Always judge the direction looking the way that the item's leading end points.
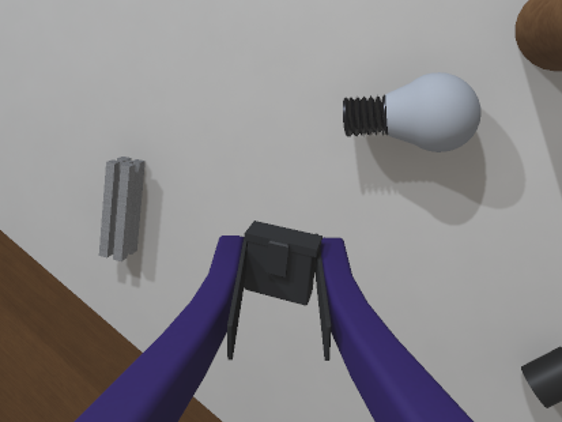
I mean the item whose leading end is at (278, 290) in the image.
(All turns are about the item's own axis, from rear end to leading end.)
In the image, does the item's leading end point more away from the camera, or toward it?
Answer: Away

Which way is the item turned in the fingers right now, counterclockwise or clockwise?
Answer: Clockwise

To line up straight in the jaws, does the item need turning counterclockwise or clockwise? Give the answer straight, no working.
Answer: Counterclockwise
